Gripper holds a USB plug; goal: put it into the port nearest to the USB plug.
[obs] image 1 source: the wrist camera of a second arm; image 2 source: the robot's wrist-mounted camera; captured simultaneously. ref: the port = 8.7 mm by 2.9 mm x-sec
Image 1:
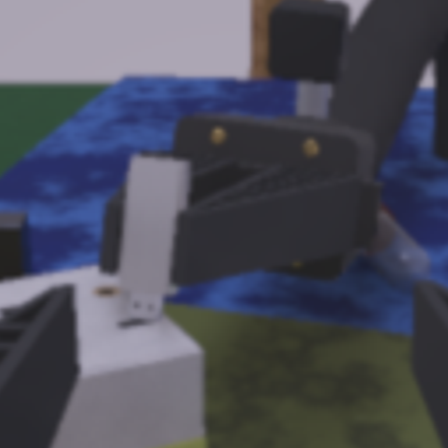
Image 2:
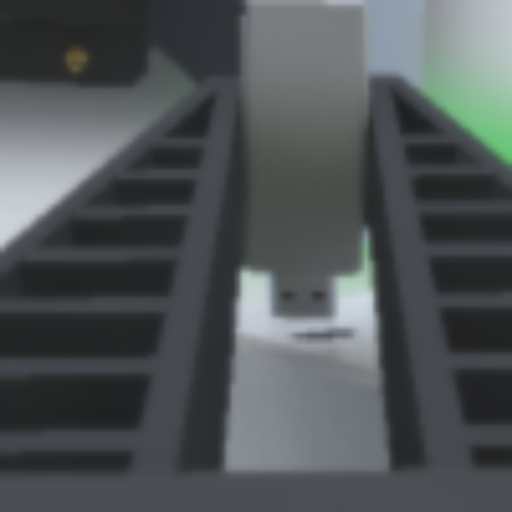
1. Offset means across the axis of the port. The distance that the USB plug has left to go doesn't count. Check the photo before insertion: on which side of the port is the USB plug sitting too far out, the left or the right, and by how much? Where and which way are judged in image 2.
The left, 2.8 mm

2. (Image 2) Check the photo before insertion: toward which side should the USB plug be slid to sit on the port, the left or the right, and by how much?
The right, 2.8 mm

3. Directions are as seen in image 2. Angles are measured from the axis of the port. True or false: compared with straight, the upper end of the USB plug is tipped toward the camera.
True

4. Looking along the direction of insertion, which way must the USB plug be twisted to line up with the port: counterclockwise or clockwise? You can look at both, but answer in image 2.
counterclockwise

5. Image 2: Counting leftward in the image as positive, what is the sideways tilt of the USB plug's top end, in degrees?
2°

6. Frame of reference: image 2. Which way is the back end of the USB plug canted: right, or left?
It's canted left.

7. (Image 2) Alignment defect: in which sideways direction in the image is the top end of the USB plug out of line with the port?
Left
